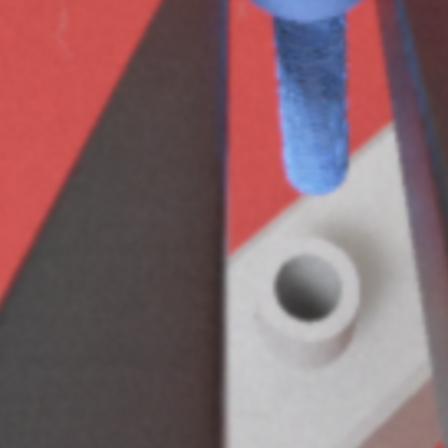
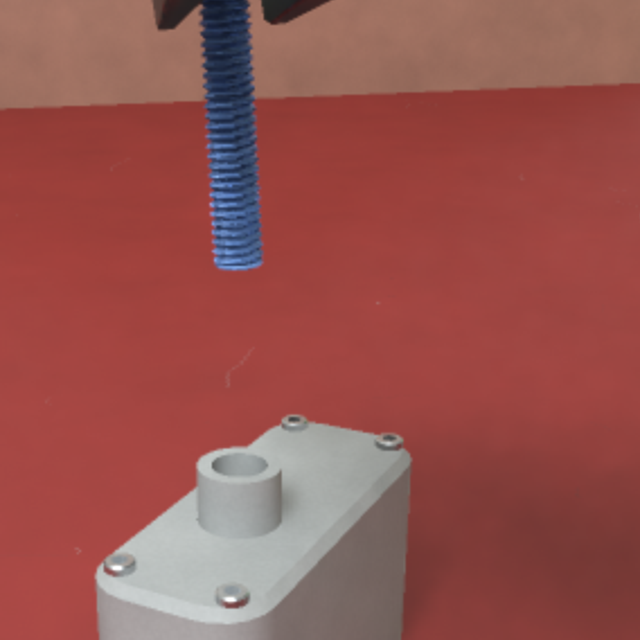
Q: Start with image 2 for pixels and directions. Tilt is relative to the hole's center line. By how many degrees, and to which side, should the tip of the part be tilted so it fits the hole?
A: 3° to the left

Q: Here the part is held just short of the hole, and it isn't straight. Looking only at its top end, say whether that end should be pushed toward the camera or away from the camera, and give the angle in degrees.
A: Away from the camera, 2°
